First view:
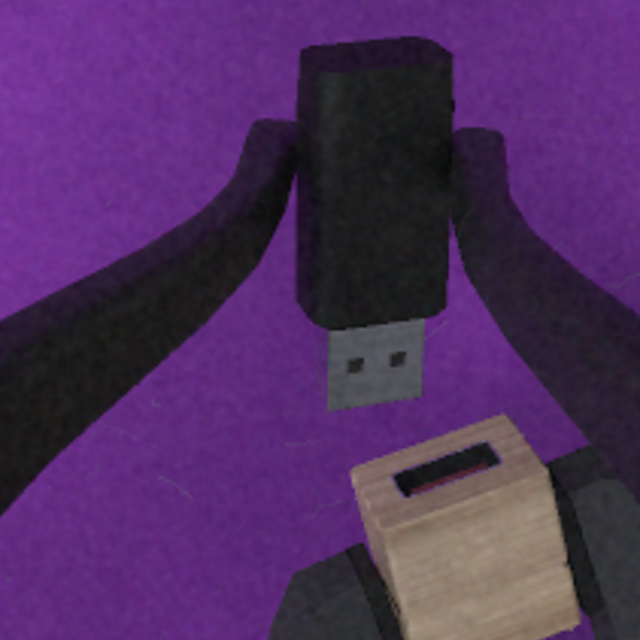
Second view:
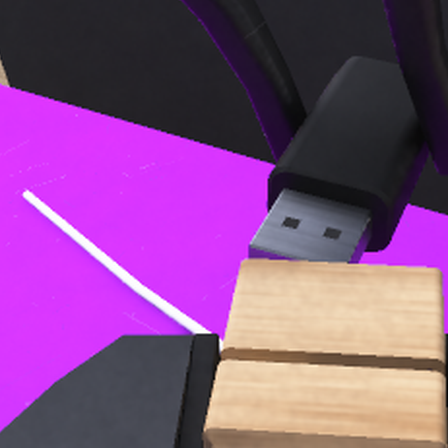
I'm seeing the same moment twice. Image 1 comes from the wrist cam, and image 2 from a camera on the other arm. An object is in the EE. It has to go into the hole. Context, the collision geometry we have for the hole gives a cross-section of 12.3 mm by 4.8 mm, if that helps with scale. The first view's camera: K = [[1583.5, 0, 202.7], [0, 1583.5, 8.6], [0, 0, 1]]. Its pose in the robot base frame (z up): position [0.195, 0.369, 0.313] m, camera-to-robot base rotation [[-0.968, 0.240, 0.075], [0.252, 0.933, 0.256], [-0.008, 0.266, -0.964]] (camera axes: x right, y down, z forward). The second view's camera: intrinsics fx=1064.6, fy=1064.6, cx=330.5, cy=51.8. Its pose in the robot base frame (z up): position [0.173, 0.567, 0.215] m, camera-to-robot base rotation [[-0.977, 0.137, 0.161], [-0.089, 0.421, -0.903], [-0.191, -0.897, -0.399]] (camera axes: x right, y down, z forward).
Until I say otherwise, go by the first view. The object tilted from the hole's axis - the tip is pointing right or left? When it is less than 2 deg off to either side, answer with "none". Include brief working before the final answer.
Tip at (368, 396)
30 mm back along its center line: (373, 161)
If it were straight, that would be at (311, 175)
The difference has a component of 64.0 px right
At about 8.86 px/mm, that's 64.0 / 8.86 = 7.2 mm
Its rear end leans asin(7.2 / 30) = 14° that way, so its tip points left
Answer: Left
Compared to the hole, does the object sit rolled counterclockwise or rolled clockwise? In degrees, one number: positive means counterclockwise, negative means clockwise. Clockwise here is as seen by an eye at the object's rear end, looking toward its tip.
3
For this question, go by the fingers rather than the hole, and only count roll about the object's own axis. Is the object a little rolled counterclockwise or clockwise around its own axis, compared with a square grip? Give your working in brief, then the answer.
Across its tip, its midline runs from (321, 403) to (416, 389)
Square in the fingers, that would run from (318, 392) to (419, 399)
So it's rolled about 24° counterclockwise
Answer: Counterclockwise
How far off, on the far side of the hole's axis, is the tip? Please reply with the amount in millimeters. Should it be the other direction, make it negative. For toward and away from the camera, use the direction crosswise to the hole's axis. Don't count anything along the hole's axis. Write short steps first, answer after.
The first view: tip at (368, 396), hole at (446, 469)
The second view: tip at (294, 272), hole at (341, 309)
Let g be the gap along the axis, d the offset away from the first view's camera, and s the offset to the right in the first view
s ≈ -6.8 mm
In the first view it looks 10.0 mm out along the axis: 0.8 g + 0.6 d + 0.01 s = 10.0
In the second view it looks 3.7 mm out along the axis: 0.69 g - 0.71 d + 0.18 s = 3.7
Solving: g = 10.3 mm, d = 3.1 mm
Answer: 3.1
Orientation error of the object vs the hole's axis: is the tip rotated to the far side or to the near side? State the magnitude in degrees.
3 deg to the near side
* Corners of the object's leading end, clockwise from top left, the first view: (315, 394), (409, 379), (423, 398), (327, 413)
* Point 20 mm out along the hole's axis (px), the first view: (411, 328)
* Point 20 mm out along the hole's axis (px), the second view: (351, 195)
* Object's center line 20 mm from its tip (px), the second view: (346, 176)
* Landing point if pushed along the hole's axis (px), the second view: (285, 335)
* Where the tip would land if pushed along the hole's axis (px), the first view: (387, 466)
